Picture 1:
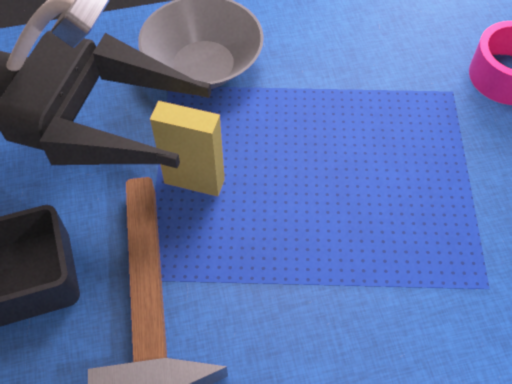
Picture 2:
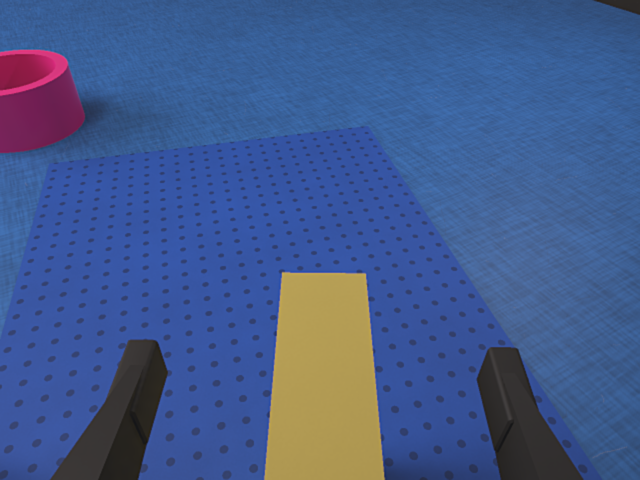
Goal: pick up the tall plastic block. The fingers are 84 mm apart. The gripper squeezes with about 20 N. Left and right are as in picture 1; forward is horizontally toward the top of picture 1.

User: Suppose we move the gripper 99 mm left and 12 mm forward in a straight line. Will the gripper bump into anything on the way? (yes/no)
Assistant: no
